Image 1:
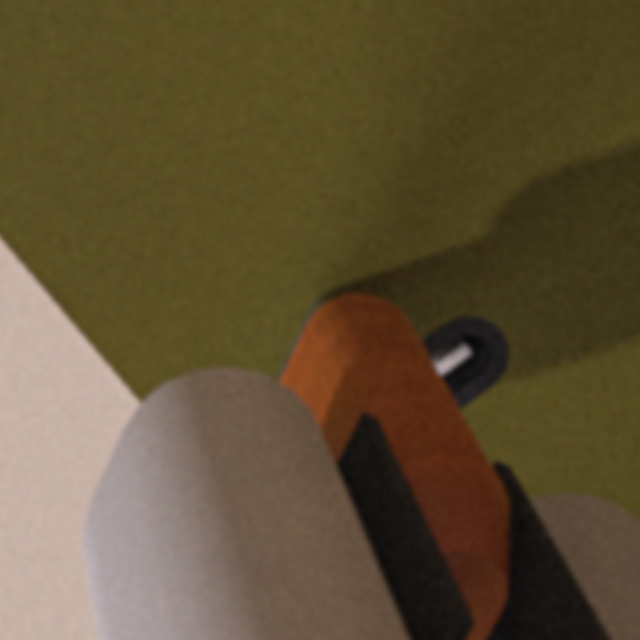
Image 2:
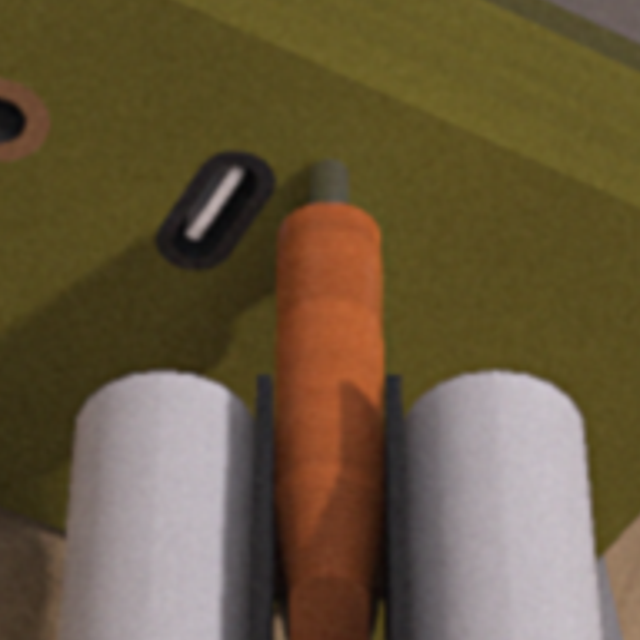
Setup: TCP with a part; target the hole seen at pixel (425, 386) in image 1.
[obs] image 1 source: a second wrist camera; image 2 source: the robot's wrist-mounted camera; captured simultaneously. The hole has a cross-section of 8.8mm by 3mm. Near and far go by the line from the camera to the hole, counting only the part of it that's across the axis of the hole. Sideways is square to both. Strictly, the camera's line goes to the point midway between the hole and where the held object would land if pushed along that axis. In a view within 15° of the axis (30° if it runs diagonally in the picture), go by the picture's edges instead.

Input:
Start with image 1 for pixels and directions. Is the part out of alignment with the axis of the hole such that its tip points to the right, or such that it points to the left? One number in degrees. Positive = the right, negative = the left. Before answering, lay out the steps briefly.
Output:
Tip at (309, 354)
10 mm back along its center line: (337, 417)
If it were straight, that would be at (337, 417)
The difference has a component of 0.0 px to the right
At about 18.12 px/mm, that's 0.0 / 18.12 = 0.0 mm
Its tail end leans asin(0.0 / 10) = 0° that way
Answer: 0
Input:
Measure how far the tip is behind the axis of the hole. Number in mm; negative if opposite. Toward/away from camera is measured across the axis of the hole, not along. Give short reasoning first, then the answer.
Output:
Image 1: tip at (309, 354), hole at (425, 386)
Image 2: tip at (328, 206), hole at (215, 211)
Let g be the gap along the axis, d the offset away from image 1's camera, and s the offset to the right in image 1
s ≈ -5.3 mm
In image 1 it looks -4.9 mm out along the axis: 0.42 g + 0.91 d + 0.04 s = -4.9
In image 2 it looks -0.7 mm out along the axis: 0.65 g - 0.46 d + 0.61 s = -0.7
Solving: g = 0.2 mm, d = -5.2 mm
Answer: -5.2
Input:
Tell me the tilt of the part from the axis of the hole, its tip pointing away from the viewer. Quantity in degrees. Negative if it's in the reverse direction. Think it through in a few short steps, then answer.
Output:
Tip at (309, 354)
10 mm back along its center line: (337, 417)
If it were straight, that would be at (337, 417)
The difference has a component of 0.0 px toward the viewer
At about 16.32 px/mm, that's 0.0 / 16.32 = 0.0 mm
Its tail end leans asin(0.0 / 10) = 0° that way
Answer: 0
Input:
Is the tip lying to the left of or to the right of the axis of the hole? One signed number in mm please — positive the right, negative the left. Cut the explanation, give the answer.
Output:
-5.3
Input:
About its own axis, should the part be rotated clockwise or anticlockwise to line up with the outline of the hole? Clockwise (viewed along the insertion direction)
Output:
clockwise
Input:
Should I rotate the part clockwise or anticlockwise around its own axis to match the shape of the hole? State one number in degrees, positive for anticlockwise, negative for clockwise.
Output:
-29
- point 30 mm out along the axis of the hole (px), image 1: (547, 611)
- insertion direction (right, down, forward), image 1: [0.00, -0.41, 0.91]
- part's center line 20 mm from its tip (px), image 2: (329, 420)
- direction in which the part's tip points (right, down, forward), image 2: [0.00, -0.72, 0.70]
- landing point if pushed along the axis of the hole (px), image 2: (328, 204)
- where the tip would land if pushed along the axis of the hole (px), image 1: (309, 353)
